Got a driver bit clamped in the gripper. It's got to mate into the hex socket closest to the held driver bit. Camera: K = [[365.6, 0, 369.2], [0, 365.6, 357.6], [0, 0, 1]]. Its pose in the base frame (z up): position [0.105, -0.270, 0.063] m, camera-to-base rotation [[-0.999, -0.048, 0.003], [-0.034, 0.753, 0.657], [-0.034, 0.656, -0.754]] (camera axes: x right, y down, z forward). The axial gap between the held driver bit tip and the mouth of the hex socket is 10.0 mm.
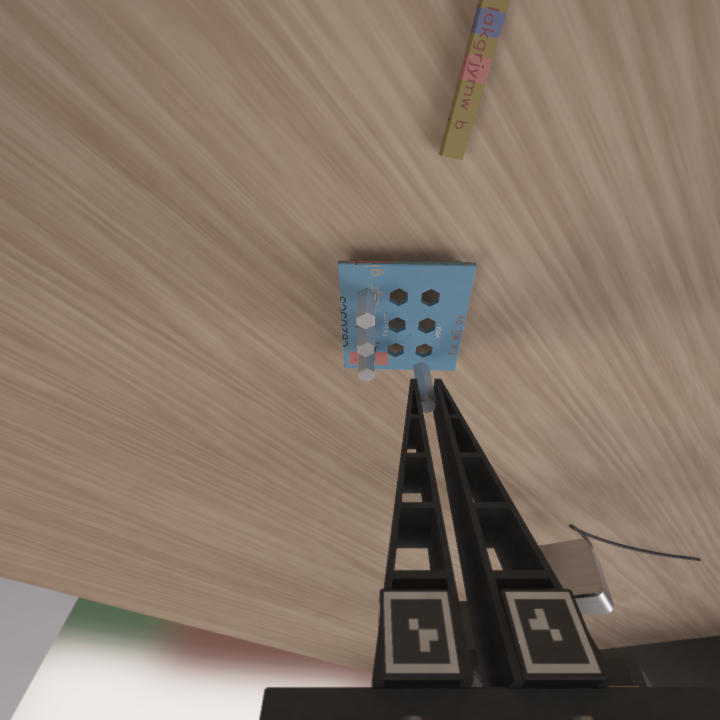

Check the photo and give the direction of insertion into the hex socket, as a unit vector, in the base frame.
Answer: [0.00, 0.00, -1.00]
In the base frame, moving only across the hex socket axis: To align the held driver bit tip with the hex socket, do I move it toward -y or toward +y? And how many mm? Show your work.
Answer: Move to the right ≈ 2.8 mm, along [-0.98, -0.21, 0.00]
Move away from the viewer ≈ -3.1 mm, along [-0.21, 0.98, 0.00]
y: 2.8 × -0.21 + -3.1 × 0.98 = -3.6 mm
So: 3.6 mm -y
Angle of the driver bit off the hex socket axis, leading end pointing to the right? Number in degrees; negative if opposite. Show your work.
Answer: Leading end at (420, 368)
30 mm back along its center line: (427, 405)
If it were straight, that would be at (425, 413)
The difference has a component of 2.9 px to the right
At about 2.28 px/mm, that's 2.9 / 2.28 = 1.3 mm
Its rear end leans asin(1.3 / 30) = 2° that way, so its leading end points to the left
So: -2
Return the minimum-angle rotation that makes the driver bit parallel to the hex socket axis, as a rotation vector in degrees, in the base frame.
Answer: [-10, 0, 0]
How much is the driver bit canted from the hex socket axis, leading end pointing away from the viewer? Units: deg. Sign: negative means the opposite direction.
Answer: 10
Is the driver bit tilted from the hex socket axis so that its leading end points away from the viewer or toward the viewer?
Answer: away
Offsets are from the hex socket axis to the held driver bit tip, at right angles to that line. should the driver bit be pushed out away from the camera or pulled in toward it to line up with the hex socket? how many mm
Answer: pulled in toward the camera, 3.1 mm
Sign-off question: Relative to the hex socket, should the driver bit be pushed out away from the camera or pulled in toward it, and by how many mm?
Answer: In toward the camera, 3.1 mm
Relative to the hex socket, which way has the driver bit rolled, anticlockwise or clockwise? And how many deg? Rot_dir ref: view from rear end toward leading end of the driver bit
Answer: 0°
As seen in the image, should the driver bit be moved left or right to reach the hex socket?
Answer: Right
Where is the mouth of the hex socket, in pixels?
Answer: (423, 350)
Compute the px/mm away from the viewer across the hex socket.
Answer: 1.5
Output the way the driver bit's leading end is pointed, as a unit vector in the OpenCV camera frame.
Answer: [0.02, -0.52, 0.86]
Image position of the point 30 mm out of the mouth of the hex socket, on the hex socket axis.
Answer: (428, 392)
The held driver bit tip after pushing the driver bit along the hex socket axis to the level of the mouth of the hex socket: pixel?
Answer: (419, 355)
